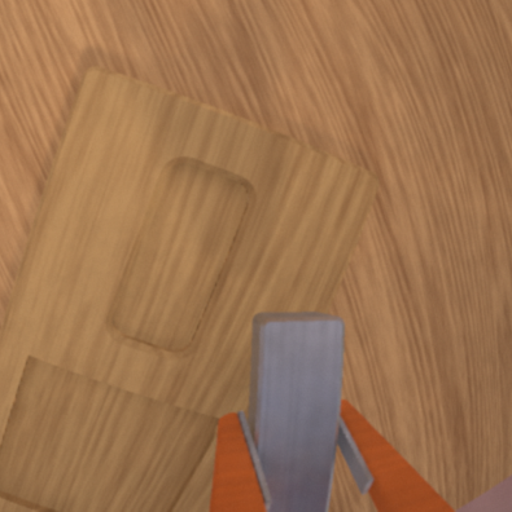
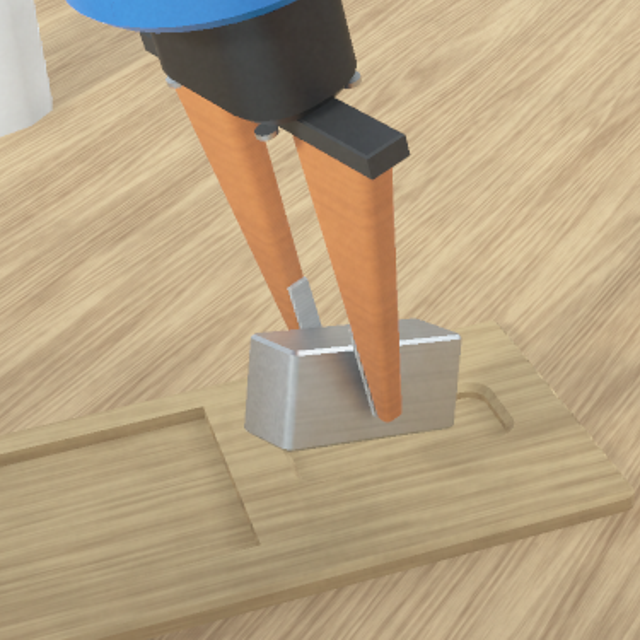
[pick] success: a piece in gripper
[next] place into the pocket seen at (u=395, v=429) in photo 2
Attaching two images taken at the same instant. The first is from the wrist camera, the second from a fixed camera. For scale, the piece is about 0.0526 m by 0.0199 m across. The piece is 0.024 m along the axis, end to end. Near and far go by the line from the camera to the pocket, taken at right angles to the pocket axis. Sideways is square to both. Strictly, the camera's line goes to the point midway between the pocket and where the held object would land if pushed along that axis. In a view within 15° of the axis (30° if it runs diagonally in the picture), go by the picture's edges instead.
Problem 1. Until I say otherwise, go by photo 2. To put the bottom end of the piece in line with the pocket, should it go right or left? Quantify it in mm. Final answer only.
right, 11.7 mm

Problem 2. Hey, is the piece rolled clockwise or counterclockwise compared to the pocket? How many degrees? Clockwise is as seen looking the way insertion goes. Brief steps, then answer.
Across its leading end, its midline runs from x=265, y=441 to x=429, y=418
Matched to the pocket, that would run from x=251, y=430 to x=446, y=428
So it's rolled about 20° counterclockwise
=> counterclockwise, 20°

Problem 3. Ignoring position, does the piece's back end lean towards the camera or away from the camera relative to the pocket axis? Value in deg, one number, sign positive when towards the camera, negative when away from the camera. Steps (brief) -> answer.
Leading end at x=350, y=429
10 mm back along its center line: x=354, y=390
If it were straight, that would be at x=347, y=395
The difference has a component of 5.8 px away from the camera
At about 2.14 px/mm, that's 5.8 / 2.14 = 2.7 mm
Its back end leans asin(2.7 / 10) = 16° that way, so its leading end points towards the camera
=> -16

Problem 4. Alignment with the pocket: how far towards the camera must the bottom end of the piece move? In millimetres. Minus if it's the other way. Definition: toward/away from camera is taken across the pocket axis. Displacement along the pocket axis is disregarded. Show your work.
Photo 2: leading end at x=350, y=429, pocket at x=395, y=429
Photo 1: leading end at x=283, y=404, pocket at x=180, y=264
Let g be the gap along the axis, d the offset away from photo 2's camera, and s the offset to the right in photo 2
s ≈ -11.7 mm
In photo 2 it looks 1.1 mm out along the axis: 0.84 g + 0.55 d + 0.01 s = 1.1
In photo 1 it looks 44.9 mm out along the axis: 0.26 g - 0.69 d - 0.67 s = 44.9
Solving: g = 29.4 mm, d = -42.6 mm
=> -42.6

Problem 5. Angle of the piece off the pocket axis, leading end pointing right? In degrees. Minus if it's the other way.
-10

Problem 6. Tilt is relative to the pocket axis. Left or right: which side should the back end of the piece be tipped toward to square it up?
Left
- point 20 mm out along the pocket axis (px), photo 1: x=183, y=283
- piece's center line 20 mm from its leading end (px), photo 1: x=295, y=424
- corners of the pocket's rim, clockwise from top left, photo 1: x=172, y=157, x=256, y=188, x=185, y=359, x=107, y=333
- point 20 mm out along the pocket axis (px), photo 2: x=389, y=368
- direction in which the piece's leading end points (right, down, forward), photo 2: [-0.08, 0.98, 0.17]
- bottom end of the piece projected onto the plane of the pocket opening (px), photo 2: x=361, y=525
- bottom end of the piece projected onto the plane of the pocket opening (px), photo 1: x=262, y=359

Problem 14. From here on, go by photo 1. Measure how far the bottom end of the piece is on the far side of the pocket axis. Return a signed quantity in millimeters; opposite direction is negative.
+41.8

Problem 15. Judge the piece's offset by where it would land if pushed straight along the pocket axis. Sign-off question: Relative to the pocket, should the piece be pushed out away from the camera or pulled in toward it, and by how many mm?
In toward the camera, 41.8 mm
